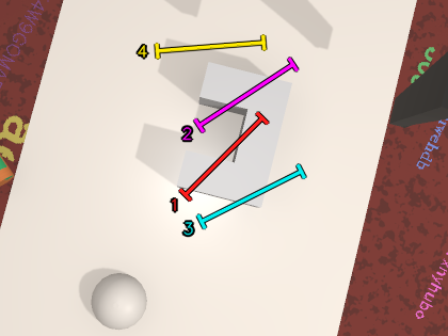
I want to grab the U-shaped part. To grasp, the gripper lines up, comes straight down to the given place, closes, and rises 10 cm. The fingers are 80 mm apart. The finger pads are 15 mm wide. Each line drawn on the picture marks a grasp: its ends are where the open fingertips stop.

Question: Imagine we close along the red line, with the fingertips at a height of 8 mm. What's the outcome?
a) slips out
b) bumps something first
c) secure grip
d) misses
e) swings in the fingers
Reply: b
